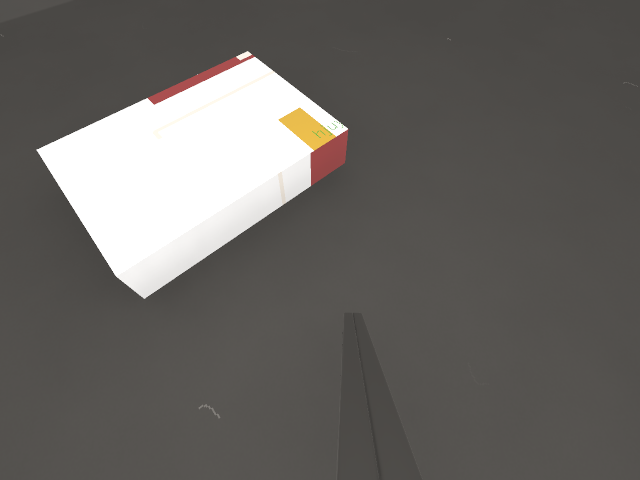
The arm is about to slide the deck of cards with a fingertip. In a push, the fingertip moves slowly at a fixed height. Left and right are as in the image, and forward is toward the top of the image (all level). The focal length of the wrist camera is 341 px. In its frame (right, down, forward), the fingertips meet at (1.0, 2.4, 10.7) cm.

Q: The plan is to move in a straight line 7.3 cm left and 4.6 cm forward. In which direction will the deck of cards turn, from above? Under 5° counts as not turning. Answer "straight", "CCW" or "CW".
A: CW

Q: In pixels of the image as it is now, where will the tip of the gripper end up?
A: (154, 199)

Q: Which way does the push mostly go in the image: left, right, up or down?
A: left

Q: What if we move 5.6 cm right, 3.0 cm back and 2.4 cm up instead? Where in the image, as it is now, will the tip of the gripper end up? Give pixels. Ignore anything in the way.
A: (637, 423)
